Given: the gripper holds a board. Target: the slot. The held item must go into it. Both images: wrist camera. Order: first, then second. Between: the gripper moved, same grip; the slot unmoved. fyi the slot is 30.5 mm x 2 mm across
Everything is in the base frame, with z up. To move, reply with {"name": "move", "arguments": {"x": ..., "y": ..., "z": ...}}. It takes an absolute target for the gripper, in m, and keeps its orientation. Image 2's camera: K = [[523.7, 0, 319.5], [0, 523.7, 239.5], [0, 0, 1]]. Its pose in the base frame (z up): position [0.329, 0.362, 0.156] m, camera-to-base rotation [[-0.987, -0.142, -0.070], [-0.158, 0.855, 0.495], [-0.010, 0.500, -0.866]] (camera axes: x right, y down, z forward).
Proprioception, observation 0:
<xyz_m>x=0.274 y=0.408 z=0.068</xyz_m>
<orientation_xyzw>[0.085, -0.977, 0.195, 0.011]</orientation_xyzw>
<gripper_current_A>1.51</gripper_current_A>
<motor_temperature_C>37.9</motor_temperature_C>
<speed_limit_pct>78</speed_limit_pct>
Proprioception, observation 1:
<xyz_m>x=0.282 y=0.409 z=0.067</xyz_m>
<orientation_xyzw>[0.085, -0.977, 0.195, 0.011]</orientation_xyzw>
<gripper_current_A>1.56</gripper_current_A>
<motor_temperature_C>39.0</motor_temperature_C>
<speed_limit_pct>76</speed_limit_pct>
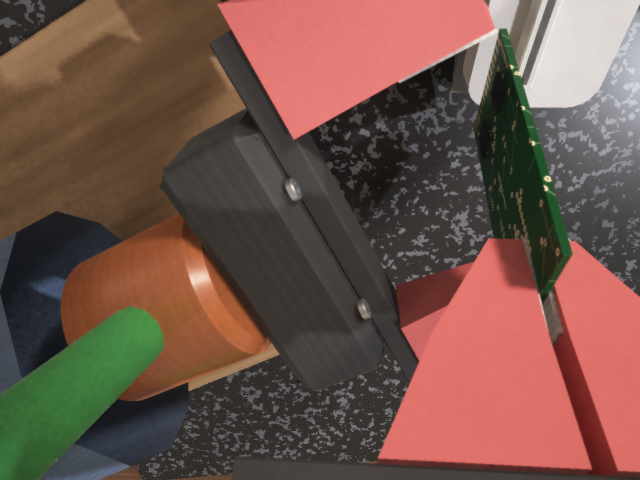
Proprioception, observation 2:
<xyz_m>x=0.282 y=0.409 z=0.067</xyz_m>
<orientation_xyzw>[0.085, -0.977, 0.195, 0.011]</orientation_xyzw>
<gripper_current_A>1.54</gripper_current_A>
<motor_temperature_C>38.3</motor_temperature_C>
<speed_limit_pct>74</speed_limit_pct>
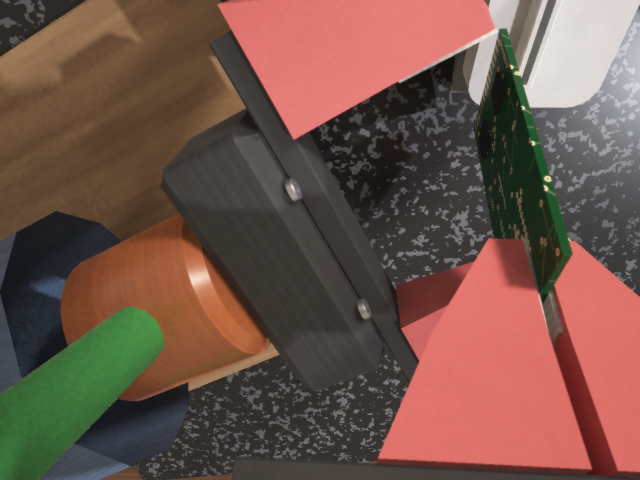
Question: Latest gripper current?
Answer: 1.54 A
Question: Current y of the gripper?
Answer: 0.409 m
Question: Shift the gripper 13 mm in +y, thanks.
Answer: {"name": "move", "arguments": {"x": 0.282, "y": 0.422, "z": 0.067}}
